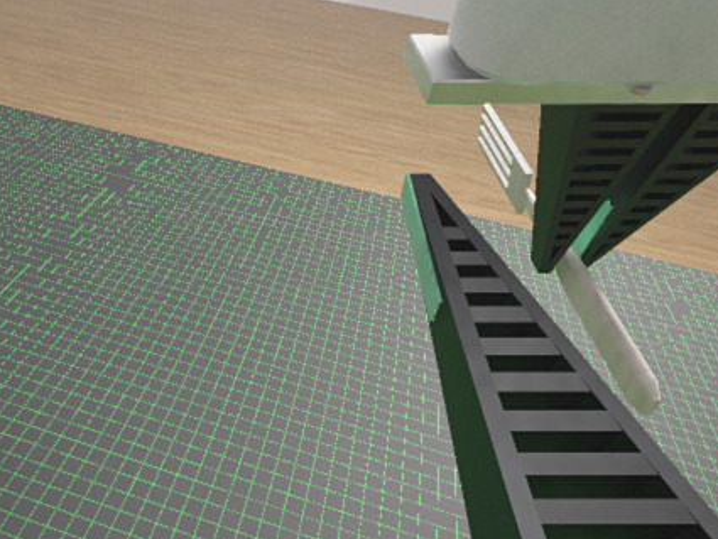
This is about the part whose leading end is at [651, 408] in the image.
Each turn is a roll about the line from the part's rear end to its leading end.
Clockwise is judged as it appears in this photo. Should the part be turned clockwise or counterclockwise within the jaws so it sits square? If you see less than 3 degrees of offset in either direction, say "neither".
clockwise

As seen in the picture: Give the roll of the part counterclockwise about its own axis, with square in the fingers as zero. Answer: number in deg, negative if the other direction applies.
13.3

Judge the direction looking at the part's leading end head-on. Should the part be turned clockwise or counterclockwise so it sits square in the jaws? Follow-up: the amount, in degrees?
clockwise, 13.3 degrees
